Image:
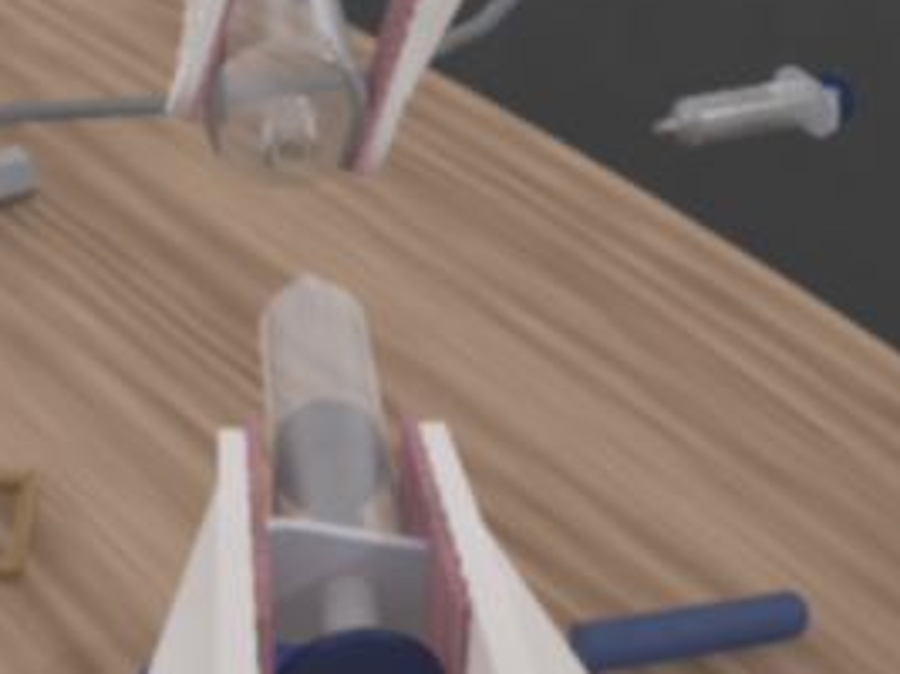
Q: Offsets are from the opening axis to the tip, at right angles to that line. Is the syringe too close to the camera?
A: No.
